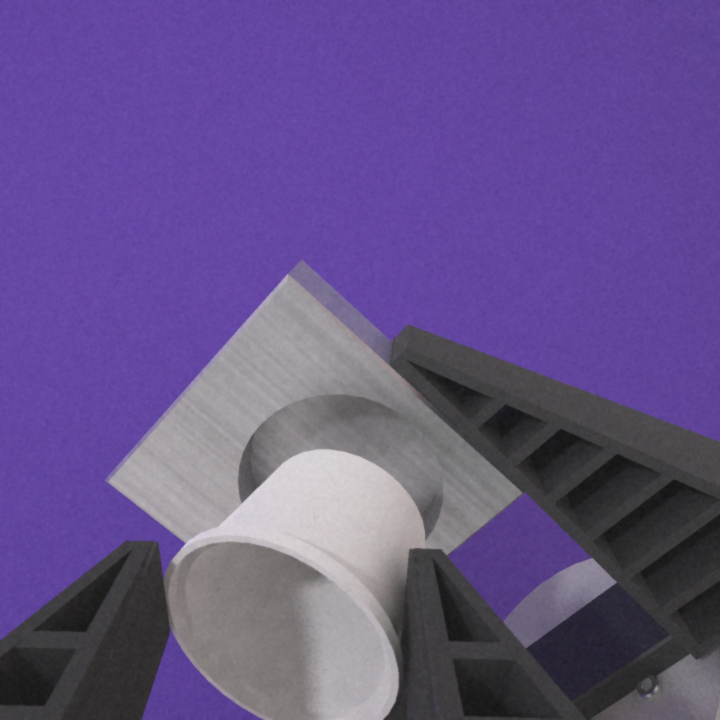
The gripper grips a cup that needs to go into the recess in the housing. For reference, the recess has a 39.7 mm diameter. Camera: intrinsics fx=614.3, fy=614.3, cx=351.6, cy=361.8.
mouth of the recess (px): x=339, y=490
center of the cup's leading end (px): x=343, y=522
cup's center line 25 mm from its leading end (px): x=277, y=635
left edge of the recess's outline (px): x=238, y=471
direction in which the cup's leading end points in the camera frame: [0.35, -0.40, 0.84]
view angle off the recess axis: 31 degrees
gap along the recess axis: 12.5 mm
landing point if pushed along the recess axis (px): x=349, y=485
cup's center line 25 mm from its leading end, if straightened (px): x=325, y=628
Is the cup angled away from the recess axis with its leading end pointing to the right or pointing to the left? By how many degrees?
right, 15 degrees
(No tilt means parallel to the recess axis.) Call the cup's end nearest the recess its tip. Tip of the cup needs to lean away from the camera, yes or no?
Yes
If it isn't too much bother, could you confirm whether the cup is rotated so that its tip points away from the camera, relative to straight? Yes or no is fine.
No
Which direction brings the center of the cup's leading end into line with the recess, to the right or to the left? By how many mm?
left, 1.7 mm
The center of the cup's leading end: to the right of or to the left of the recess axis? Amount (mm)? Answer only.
right, 1.7 mm
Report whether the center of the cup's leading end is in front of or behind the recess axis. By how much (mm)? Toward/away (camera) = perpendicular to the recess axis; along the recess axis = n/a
in front, 1.4 mm
